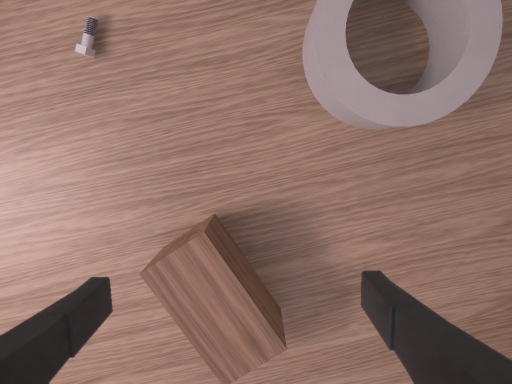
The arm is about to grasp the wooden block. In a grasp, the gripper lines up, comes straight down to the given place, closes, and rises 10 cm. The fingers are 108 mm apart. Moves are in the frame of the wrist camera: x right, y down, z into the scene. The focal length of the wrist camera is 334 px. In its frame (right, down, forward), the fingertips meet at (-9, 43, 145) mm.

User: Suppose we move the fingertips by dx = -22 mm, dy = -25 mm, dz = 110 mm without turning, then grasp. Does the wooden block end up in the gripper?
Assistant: No

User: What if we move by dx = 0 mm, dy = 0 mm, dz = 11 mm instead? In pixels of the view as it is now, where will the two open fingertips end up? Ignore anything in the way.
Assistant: (121, 287) and (353, 282)
